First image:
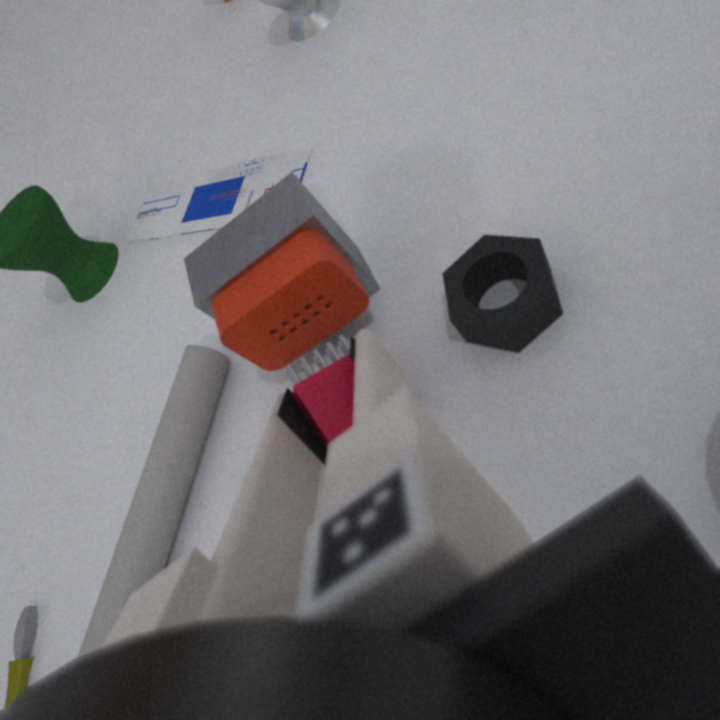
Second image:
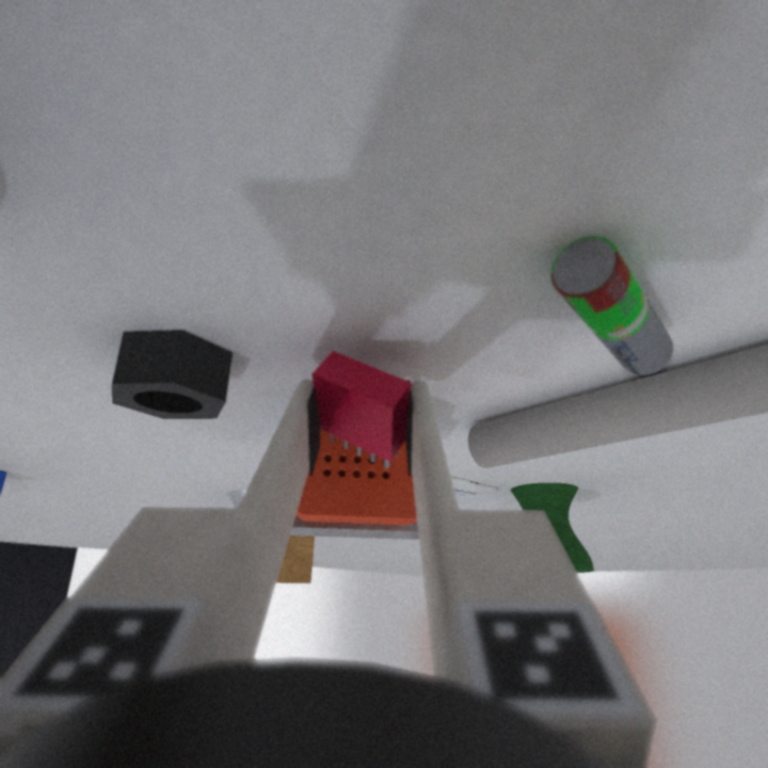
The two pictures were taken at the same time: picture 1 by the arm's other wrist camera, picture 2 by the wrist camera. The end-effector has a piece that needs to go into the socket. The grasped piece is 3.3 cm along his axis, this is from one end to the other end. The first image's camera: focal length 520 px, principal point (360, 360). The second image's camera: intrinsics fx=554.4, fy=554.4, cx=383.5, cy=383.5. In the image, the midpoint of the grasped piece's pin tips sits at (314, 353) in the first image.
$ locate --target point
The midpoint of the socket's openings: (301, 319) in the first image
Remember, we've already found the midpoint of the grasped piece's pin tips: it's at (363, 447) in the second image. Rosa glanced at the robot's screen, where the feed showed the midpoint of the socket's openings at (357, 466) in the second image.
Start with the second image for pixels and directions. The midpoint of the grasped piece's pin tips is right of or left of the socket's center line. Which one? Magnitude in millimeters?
1 mm right

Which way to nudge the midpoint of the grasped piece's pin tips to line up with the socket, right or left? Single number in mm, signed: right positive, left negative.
-1

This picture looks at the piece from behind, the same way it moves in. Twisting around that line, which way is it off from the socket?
Clockwise.

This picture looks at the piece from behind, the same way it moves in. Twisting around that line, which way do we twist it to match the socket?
Counterclockwise.

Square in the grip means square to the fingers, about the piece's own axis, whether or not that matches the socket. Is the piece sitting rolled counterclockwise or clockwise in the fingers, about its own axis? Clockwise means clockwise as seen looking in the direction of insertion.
clockwise

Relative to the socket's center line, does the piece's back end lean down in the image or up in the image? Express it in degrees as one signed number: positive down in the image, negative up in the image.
-21

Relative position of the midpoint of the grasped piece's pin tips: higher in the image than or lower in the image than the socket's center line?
higher

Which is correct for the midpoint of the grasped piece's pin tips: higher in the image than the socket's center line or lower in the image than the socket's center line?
higher

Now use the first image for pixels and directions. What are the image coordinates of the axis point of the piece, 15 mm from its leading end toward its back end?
(339, 389)

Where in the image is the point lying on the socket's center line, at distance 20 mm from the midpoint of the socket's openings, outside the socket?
(318, 362)

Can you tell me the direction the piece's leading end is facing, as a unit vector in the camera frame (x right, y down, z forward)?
[-0.55, -0.79, 0.27]

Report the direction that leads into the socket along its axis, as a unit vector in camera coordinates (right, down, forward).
[-0.34, -0.75, 0.57]

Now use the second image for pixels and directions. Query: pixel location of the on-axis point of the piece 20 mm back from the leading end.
(362, 407)

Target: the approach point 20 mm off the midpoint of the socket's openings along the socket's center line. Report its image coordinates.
(359, 451)

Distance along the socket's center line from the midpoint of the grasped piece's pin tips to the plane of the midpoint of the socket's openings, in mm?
13 mm

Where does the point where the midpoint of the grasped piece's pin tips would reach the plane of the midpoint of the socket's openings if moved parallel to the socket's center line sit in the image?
(361, 457)

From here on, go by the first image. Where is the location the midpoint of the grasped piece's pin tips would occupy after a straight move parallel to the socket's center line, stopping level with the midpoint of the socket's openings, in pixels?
(303, 325)

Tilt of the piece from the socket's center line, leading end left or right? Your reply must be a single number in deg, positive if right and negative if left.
-12

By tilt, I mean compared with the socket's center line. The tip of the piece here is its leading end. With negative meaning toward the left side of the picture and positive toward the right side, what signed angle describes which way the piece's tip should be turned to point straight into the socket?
+12°
